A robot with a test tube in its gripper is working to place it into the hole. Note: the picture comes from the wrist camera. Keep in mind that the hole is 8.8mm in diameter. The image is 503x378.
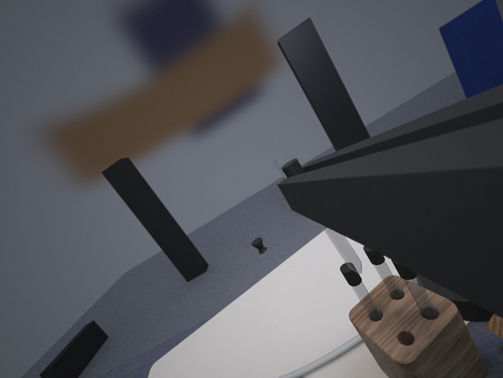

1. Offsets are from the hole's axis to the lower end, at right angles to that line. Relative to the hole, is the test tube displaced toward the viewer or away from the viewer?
Away from the viewer
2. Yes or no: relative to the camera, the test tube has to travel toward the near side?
Yes
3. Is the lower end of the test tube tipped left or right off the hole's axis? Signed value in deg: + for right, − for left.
+2
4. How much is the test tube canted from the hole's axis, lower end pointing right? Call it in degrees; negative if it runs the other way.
+2
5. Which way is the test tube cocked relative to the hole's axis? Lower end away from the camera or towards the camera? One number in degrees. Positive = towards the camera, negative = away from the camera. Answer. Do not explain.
-1
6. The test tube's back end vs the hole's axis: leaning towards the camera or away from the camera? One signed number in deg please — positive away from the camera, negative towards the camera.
-1
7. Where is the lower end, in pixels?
(360, 272)
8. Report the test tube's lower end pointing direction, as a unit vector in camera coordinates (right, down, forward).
[0.57, 0.80, 0.19]
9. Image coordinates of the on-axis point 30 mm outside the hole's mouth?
(384, 301)
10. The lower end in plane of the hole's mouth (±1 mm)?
no
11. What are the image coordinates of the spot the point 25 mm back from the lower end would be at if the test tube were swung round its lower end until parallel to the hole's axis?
(341, 240)
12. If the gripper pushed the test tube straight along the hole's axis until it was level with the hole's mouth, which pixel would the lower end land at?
(394, 331)
